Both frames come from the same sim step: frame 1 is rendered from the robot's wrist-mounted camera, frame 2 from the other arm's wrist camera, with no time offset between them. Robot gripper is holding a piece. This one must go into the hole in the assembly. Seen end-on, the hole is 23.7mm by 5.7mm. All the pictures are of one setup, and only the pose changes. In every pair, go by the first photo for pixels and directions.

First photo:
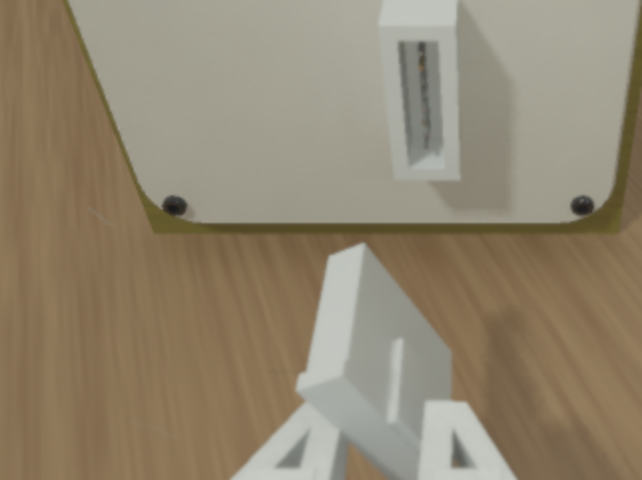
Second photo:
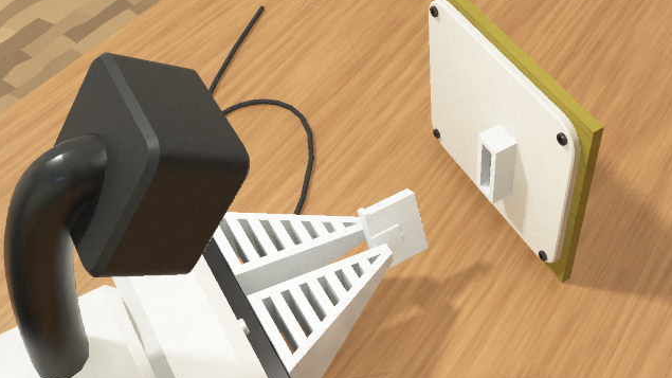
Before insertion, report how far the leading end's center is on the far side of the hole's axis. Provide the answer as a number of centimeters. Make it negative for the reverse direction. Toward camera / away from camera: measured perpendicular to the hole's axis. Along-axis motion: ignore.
+1.18

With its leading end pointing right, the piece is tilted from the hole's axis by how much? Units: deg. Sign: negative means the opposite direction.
-1
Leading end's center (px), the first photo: (393, 305)
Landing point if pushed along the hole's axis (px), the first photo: (409, 167)
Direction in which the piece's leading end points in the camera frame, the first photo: [-0.03, -0.58, 0.81]

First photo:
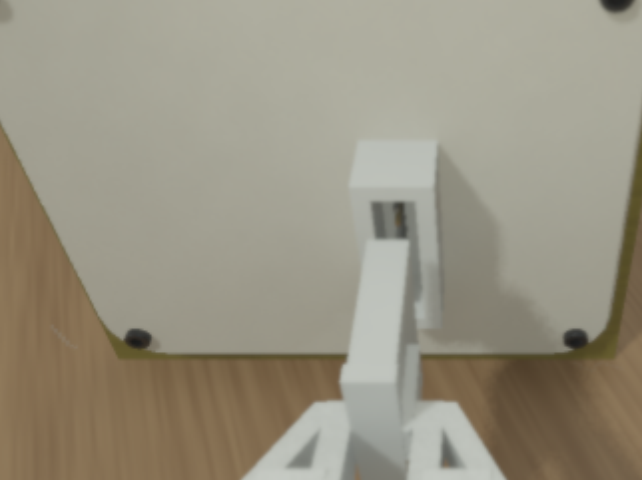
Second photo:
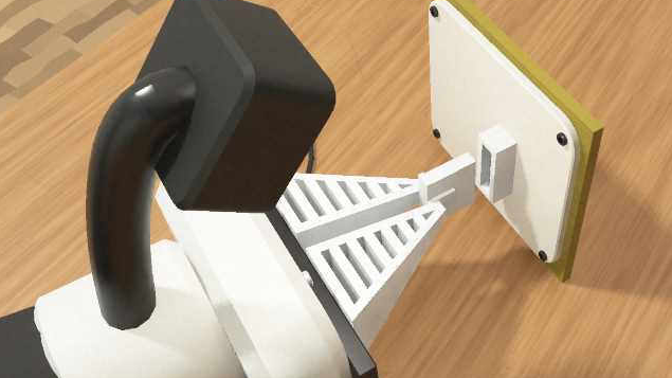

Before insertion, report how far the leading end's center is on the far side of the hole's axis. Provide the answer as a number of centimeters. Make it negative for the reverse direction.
0.00

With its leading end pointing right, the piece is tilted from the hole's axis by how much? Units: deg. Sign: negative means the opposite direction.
0
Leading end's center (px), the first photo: (395, 299)
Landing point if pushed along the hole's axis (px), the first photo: (399, 264)
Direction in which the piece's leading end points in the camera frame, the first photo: [0.00, -0.63, 0.77]

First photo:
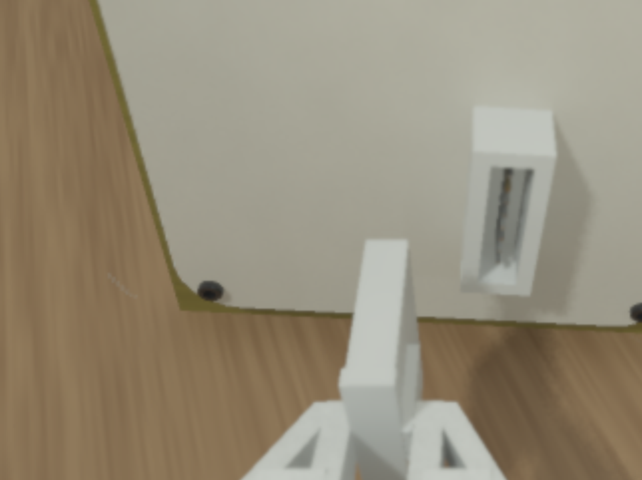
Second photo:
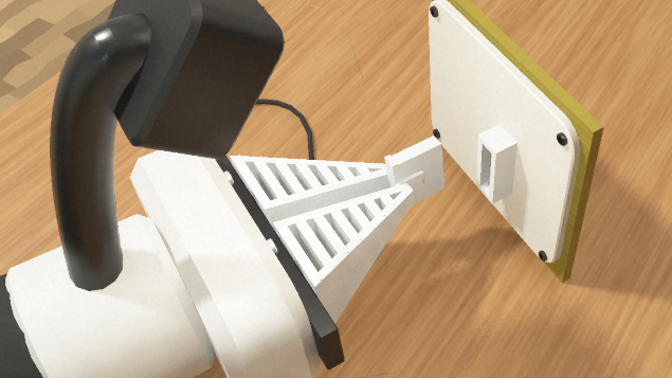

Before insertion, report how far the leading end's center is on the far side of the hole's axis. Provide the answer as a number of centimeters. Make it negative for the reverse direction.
+0.23

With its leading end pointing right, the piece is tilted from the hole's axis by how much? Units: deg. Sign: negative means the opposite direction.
0
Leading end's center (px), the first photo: (395, 297)
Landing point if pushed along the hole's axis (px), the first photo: (402, 236)
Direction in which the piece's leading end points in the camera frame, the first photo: [0.00, -0.65, 0.76]

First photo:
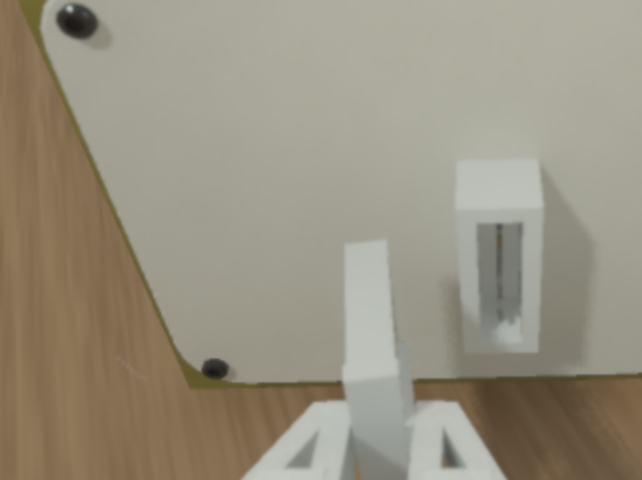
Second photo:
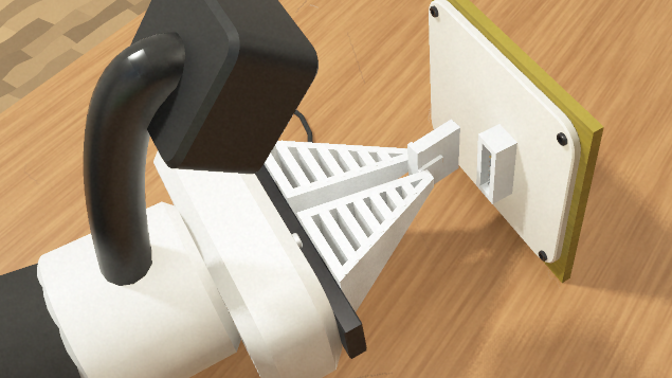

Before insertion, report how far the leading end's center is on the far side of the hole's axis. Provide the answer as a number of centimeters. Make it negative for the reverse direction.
+0.16

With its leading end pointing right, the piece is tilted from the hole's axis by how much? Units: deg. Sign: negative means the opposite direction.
-8
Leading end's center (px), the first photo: (374, 303)
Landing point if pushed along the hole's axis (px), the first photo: (375, 290)
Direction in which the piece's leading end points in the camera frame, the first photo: [-0.15, -0.61, 0.78]
